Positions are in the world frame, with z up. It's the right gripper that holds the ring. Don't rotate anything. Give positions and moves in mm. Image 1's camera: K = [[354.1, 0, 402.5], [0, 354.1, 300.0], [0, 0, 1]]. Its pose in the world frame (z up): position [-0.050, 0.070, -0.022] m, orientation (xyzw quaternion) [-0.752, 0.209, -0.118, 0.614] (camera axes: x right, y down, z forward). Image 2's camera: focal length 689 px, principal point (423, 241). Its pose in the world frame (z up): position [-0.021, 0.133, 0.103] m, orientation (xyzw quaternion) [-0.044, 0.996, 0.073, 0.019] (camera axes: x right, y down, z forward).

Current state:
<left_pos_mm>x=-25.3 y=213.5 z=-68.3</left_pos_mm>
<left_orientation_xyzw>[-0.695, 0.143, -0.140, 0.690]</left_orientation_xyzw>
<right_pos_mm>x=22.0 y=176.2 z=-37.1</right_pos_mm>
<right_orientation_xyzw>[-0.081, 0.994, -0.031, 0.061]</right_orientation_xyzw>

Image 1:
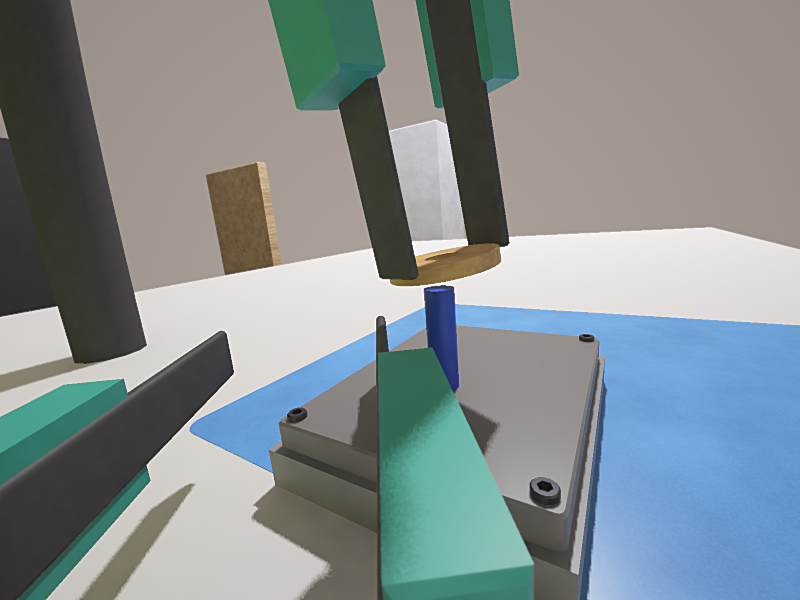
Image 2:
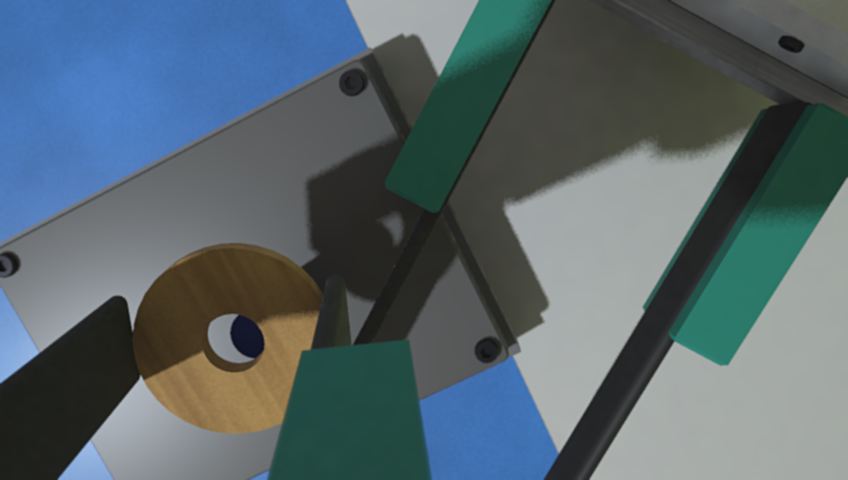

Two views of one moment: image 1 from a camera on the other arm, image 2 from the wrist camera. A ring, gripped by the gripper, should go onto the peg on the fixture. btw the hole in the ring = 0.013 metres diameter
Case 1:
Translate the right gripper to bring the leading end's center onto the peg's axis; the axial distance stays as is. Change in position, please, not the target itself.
x=-1.9 y=1.5 z=0.0
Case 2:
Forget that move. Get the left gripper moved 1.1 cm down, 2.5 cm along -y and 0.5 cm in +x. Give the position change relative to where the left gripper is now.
x=5.0 y=-25.0 z=-11.0
